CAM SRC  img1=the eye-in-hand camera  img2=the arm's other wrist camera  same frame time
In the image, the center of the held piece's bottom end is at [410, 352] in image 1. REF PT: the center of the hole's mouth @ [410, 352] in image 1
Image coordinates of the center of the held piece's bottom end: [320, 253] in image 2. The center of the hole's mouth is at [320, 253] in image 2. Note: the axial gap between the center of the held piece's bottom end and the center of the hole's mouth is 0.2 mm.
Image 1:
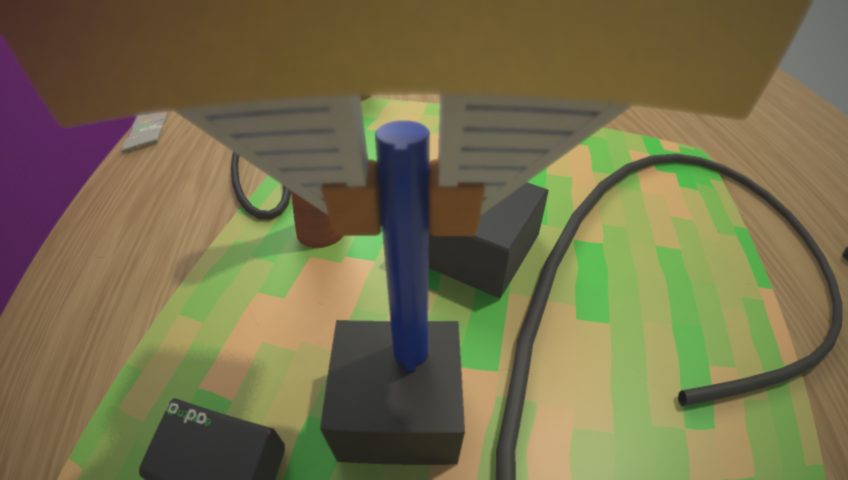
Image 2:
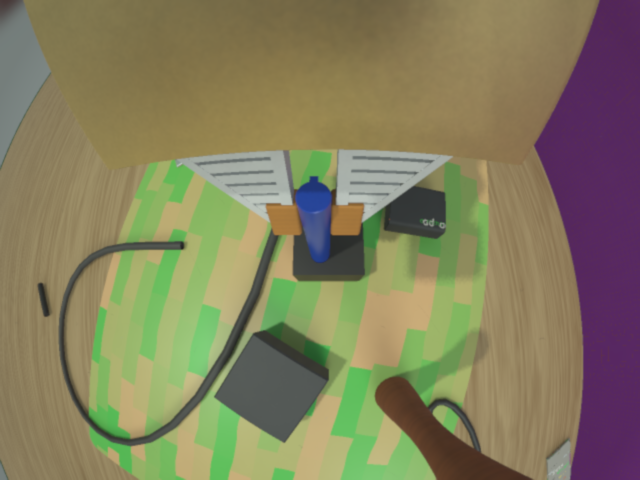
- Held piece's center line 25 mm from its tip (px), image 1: [408, 295]
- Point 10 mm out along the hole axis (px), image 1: [409, 332]
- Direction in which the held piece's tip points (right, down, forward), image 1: [0.00, 0.74, 0.67]
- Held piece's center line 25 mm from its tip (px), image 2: [318, 240]
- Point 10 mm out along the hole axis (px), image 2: [319, 249]
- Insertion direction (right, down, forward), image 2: [0.00, 0.28, 0.96]
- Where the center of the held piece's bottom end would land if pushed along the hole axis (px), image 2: [320, 253]
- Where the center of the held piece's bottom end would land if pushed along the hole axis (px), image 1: [410, 352]
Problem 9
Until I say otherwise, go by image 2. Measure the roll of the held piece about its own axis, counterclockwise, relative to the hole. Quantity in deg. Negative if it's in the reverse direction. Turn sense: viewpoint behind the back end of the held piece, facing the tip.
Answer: 0
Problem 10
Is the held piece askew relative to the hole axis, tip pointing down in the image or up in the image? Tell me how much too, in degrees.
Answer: 0 degrees
